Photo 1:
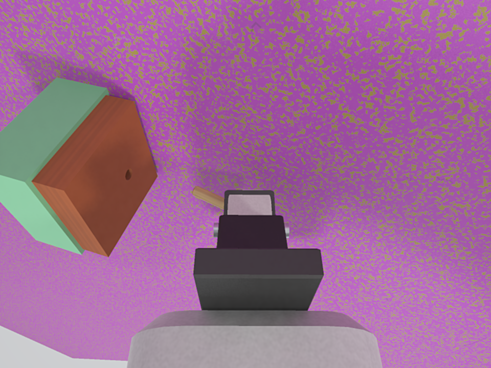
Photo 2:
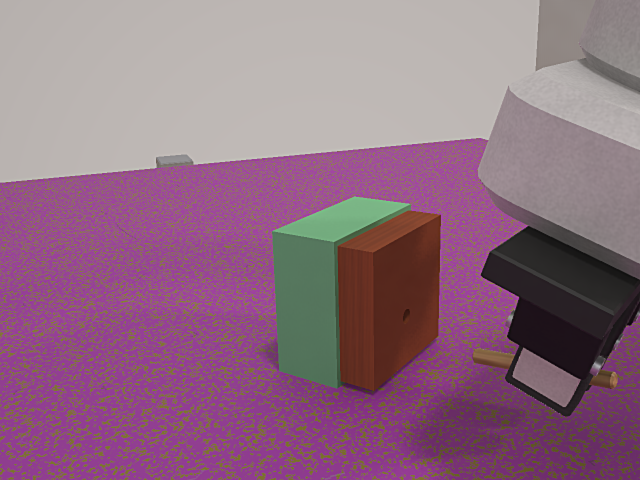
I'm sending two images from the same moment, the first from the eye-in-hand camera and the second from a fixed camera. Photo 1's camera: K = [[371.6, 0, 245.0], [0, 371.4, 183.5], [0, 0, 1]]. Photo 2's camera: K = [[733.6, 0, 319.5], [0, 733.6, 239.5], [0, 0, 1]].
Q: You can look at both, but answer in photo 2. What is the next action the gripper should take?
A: Swing the gripped peg's back end 3.2° down in the image and 9.0° farther from the camera, pivoting on its leading end. Shift the gripped peg 6.7 mm up in the image and 3.1 mm farther from the camera. Then push it straight in.
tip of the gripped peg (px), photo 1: x=194, y=190
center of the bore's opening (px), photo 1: x=128, y=174
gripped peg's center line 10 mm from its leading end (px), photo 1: x=216, y=200
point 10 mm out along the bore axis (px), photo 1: x=151, y=180
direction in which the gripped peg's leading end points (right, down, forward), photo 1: [-0.90, -0.40, 0.18]
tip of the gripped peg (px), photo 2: x=475, y=355
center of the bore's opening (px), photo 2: x=406, y=316
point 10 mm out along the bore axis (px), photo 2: x=435, y=322
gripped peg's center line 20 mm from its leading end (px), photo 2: x=540, y=367
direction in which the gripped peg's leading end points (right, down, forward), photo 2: [-0.75, -0.06, 0.66]
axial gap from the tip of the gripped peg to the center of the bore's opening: 25.3 mm
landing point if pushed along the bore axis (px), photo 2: x=397, y=336
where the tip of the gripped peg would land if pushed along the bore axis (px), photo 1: x=137, y=175

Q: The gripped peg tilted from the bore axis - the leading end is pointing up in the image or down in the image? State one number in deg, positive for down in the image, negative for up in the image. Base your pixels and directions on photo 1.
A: -9.4

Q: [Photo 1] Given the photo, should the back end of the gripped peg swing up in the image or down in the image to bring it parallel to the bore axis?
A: up

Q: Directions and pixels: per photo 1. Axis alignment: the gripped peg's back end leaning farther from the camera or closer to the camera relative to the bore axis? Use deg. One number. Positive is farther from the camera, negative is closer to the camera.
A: 1.7
